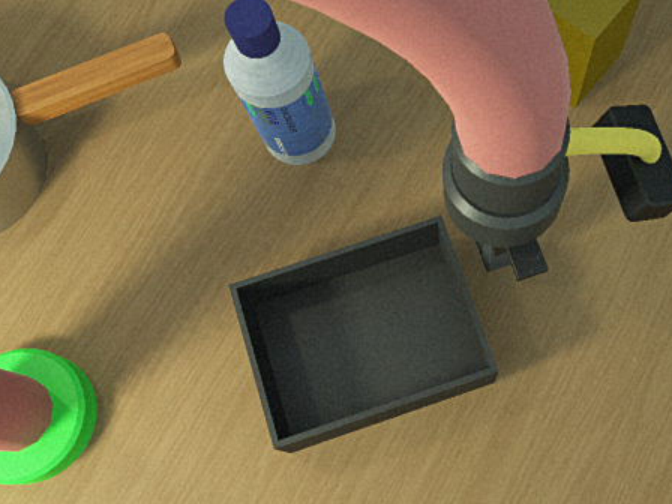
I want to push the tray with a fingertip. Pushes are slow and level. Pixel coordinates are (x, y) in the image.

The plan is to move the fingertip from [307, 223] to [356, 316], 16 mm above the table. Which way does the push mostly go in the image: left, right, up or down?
down

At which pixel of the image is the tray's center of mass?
[366, 337]

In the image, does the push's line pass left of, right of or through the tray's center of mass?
Through it

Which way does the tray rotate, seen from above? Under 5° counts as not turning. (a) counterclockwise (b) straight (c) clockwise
b
